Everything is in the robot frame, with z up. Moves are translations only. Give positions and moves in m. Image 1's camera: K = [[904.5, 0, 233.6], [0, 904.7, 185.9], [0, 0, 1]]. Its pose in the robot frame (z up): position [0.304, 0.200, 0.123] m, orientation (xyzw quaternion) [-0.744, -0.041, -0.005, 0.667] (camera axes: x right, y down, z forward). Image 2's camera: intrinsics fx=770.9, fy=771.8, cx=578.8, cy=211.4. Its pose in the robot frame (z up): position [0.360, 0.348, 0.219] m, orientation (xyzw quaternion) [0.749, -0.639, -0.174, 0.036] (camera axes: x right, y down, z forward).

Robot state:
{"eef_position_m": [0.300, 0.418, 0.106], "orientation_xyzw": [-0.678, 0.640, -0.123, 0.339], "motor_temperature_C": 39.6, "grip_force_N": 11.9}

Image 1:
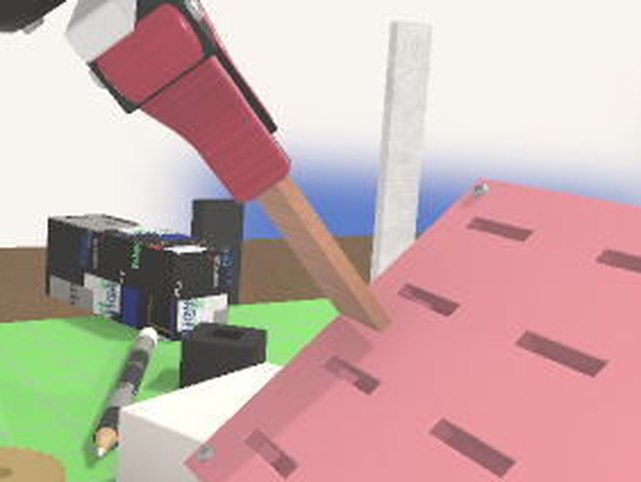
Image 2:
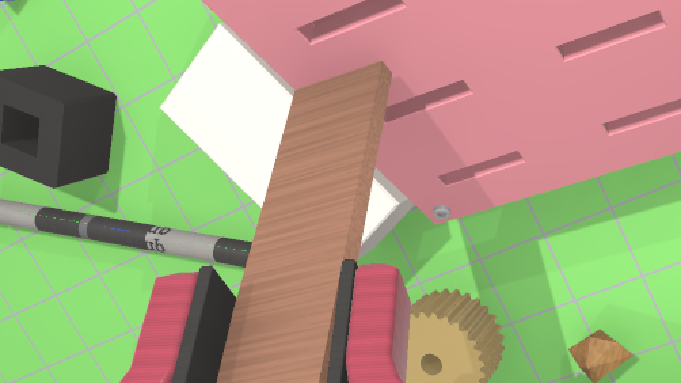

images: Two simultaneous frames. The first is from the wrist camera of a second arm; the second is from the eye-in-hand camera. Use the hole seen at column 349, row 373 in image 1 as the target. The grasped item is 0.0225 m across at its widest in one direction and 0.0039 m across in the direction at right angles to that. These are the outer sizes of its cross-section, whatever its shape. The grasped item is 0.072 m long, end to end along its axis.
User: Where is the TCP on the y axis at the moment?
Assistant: 0.418 m

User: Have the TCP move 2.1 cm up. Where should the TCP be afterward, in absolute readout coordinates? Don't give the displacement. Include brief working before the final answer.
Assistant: Now at [0.300, 0.418, 0.106]
Move by [0.000, 0.000, 0.021]
x: 0.300 + 0.000 = 0.300
y: 0.418 + 0.000 = 0.418
z: 0.106 + 0.021 = 0.127
So: [0.300, 0.418, 0.127]
